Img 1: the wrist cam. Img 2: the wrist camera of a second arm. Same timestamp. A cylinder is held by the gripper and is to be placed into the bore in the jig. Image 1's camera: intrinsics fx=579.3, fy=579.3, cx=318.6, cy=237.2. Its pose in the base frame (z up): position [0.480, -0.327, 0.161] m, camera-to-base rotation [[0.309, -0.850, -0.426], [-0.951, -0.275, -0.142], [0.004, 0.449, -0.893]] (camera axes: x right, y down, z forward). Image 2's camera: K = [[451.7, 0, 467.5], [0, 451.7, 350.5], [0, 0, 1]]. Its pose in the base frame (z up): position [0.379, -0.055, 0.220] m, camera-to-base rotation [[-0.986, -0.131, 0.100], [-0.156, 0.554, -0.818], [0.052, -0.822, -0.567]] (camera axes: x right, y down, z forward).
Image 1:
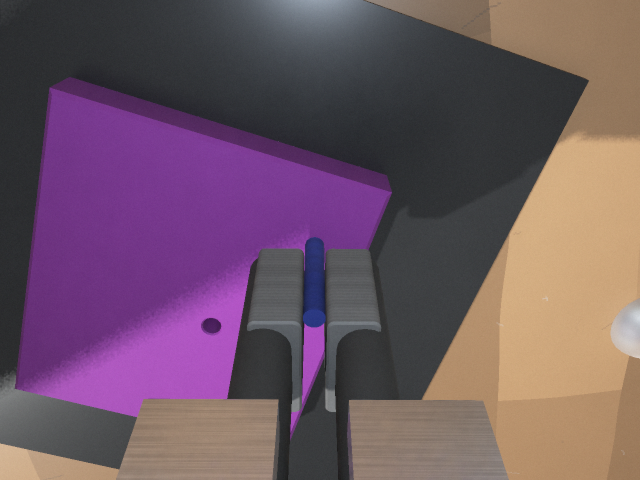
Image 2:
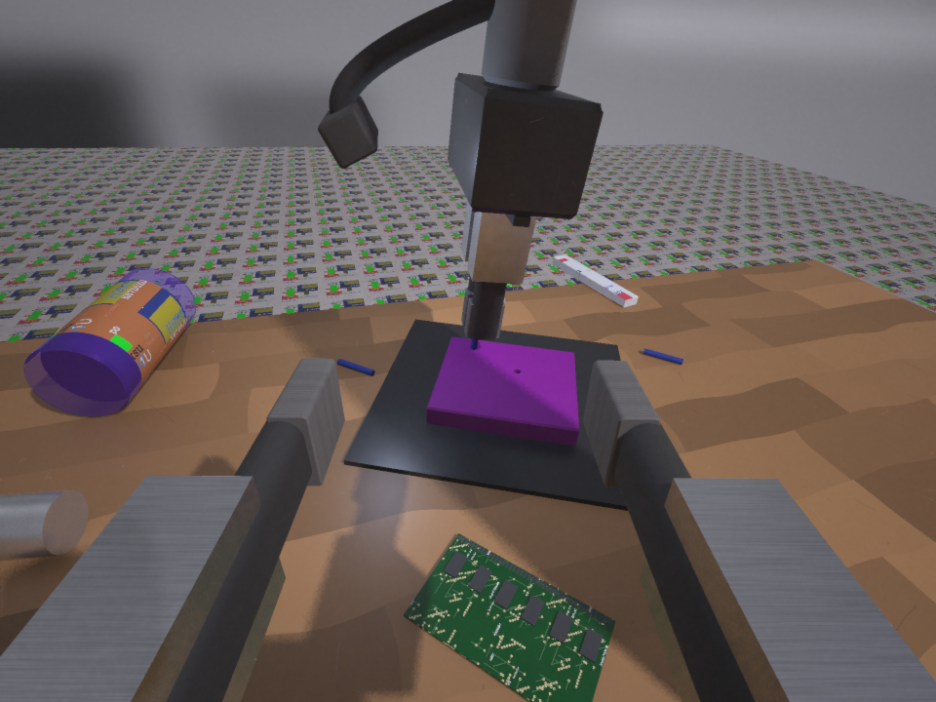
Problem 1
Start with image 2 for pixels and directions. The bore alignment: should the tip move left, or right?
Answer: right
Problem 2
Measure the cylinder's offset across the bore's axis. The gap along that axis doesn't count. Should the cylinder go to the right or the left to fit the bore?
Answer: It should go to the right.
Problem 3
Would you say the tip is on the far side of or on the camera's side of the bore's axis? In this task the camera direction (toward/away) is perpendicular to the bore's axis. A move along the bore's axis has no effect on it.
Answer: far side
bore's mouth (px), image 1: (211, 326)
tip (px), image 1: (314, 245)
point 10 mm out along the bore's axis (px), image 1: (206, 347)
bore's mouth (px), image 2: (517, 370)
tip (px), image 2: (473, 348)
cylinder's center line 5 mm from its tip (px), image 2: (474, 342)
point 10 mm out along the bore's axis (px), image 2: (518, 360)
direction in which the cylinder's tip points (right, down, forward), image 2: [-0.11, 0.82, 0.56]
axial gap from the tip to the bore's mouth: 1.2 mm
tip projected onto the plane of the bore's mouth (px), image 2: (473, 349)
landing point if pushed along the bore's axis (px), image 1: (314, 243)
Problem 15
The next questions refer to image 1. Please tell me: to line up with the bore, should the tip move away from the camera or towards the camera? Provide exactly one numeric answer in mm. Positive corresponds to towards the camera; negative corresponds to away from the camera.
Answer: -33.1
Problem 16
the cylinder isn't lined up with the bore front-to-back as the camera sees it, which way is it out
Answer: forward, toward the camera
